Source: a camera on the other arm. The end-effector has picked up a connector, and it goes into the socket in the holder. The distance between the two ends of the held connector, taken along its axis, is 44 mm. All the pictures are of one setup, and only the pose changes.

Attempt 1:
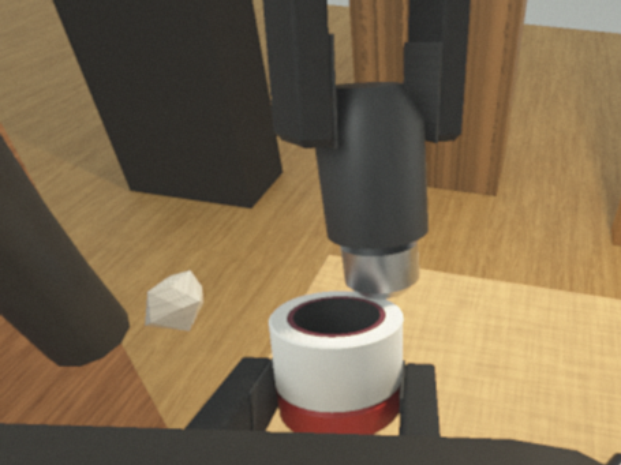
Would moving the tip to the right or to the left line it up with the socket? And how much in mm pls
10.4 mm left
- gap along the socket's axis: 0.7 mm

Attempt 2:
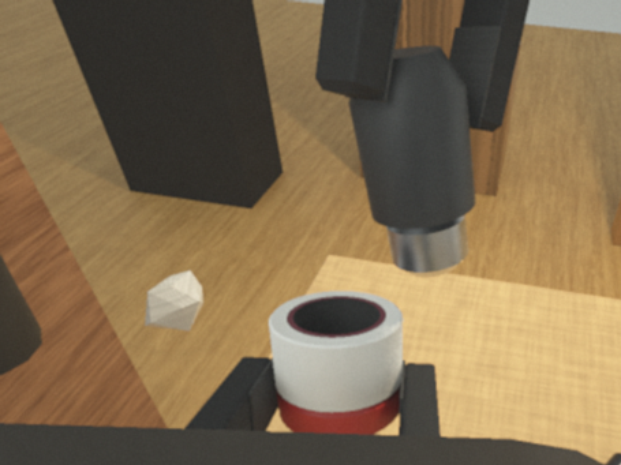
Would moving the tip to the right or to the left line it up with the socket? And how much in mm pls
20.8 mm left
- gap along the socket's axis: 7.2 mm

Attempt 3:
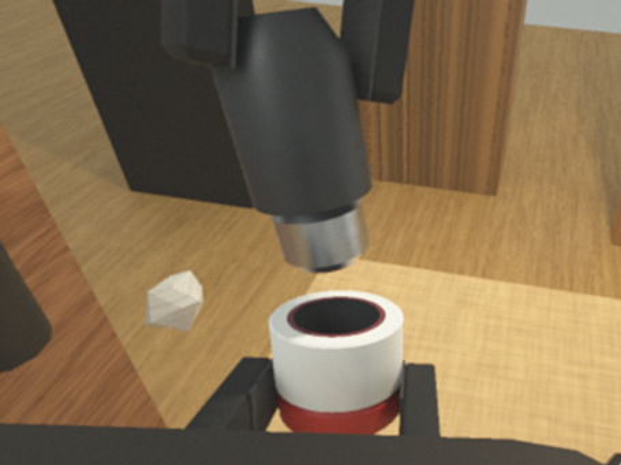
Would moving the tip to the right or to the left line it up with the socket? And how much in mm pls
0.9 mm right
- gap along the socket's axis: 11.6 mm

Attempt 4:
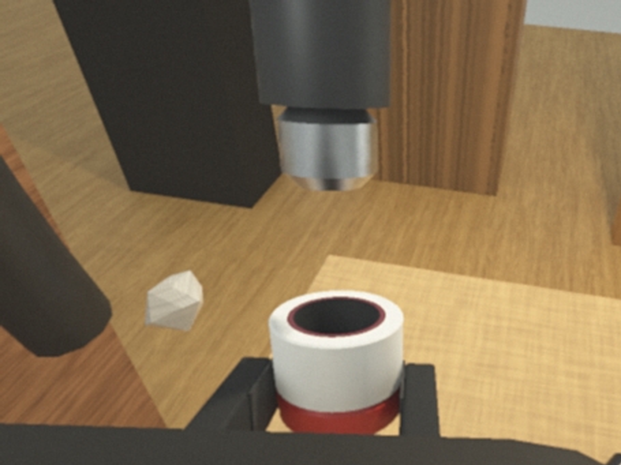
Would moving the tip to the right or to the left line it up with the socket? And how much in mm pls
0.0 mm
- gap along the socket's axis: 27.3 mm

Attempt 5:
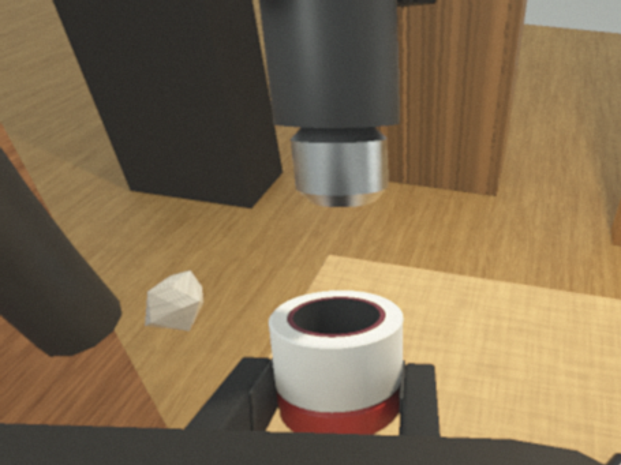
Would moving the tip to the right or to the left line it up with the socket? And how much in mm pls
2.3 mm left
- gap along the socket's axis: 24.0 mm

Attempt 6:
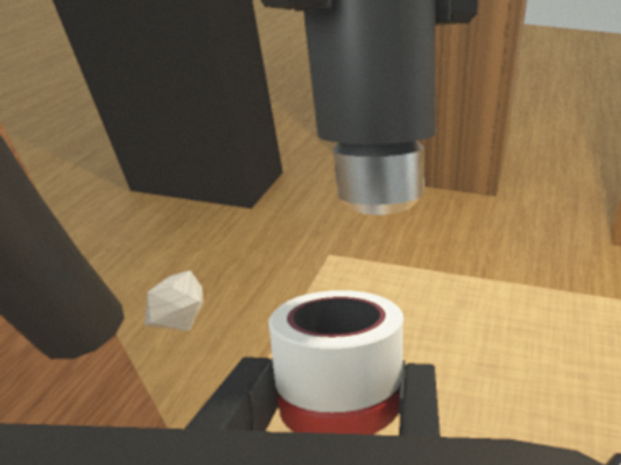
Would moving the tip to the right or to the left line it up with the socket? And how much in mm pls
9.8 mm left
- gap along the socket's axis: 22.1 mm

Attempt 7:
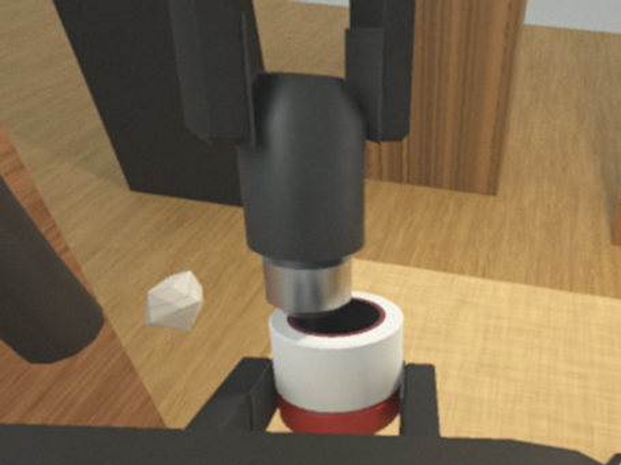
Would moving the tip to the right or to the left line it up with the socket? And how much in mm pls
5.5 mm right
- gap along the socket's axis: 2.0 mm
